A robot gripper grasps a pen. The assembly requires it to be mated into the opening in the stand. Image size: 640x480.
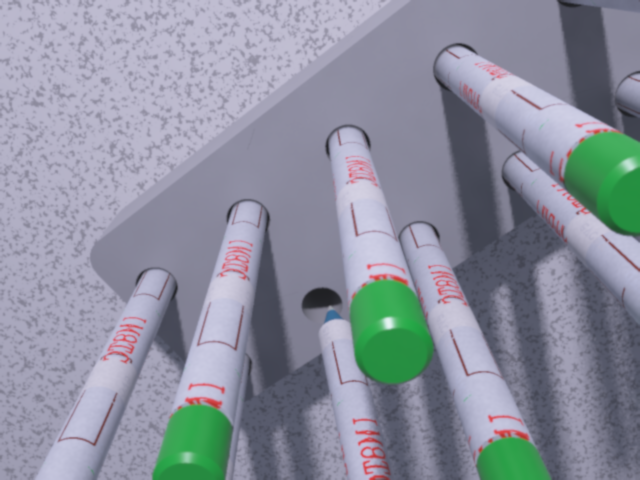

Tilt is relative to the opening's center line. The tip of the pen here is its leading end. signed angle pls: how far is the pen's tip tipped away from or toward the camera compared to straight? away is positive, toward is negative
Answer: -8°

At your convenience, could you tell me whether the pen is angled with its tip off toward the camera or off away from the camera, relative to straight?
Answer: Toward

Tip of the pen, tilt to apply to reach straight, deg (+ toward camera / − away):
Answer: -8°

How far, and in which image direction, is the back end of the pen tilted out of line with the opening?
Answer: 6° to the right

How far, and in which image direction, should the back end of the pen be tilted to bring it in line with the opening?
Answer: 6° to the left

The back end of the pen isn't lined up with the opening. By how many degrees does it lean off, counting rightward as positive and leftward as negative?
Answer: +6°

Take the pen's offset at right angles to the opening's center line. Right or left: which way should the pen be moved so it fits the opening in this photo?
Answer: left

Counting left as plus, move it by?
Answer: 2.5 mm
